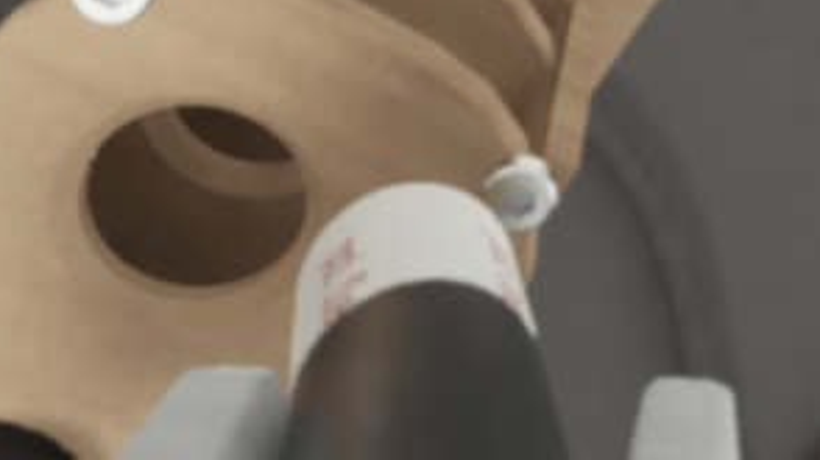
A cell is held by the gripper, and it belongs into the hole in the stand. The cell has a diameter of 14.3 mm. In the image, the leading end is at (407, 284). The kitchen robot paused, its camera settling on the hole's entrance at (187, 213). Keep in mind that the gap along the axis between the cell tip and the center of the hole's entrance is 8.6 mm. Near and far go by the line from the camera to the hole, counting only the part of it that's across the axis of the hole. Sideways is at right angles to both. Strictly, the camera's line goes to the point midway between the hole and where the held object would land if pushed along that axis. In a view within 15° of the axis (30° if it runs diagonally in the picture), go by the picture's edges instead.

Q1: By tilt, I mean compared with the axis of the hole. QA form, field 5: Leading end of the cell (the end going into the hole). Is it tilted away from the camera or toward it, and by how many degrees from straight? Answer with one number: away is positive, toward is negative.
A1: 16°

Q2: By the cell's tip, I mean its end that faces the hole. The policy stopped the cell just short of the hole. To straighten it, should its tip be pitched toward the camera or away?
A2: Its tip should be pitched toward the camera.

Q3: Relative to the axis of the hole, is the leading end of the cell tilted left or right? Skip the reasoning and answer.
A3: left

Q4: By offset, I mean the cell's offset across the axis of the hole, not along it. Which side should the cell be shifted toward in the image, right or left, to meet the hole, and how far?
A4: Left, 16.0 mm

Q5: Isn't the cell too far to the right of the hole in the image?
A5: Yes
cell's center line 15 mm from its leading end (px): (415, 368)
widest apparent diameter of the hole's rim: 232 px
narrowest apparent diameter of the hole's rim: 196 px
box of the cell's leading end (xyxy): [297, 182, 512, 387]
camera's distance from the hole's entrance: 13.8 cm
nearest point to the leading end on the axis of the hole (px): (147, 281)
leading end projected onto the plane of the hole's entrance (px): (428, 218)
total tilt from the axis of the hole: 17°
